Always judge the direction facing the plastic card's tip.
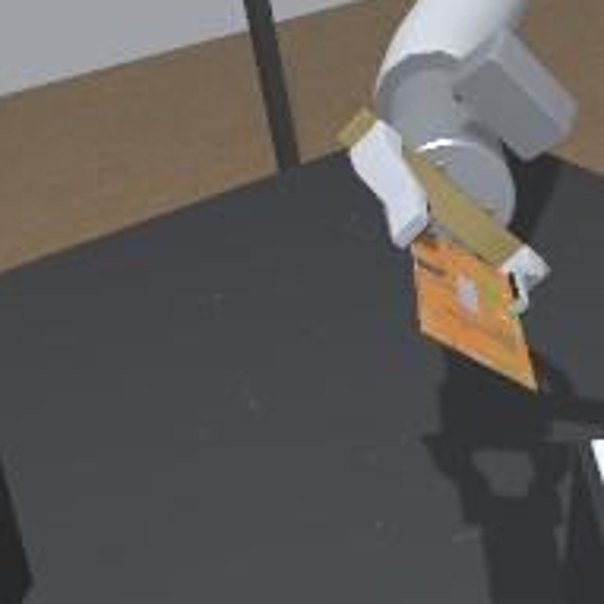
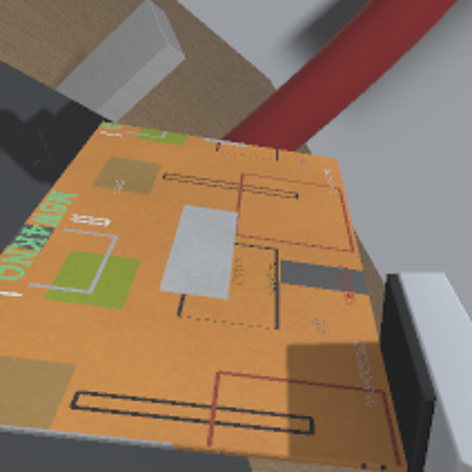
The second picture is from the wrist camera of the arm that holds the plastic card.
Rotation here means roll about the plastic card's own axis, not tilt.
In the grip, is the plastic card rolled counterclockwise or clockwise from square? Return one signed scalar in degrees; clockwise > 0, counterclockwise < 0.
-9.2
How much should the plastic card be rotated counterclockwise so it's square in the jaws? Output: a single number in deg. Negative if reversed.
-9.2
